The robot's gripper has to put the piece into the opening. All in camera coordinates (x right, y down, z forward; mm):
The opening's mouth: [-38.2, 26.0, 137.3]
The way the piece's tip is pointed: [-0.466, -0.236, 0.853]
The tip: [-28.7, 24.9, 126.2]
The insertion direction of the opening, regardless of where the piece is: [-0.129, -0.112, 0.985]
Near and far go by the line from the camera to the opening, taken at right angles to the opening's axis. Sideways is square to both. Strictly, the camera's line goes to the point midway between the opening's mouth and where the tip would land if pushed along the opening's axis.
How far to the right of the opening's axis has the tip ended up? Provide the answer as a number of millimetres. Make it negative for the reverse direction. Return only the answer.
6.5
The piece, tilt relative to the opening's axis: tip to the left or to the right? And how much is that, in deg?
Left, 22 deg
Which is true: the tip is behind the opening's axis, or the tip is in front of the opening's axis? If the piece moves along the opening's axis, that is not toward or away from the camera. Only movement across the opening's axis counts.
In front
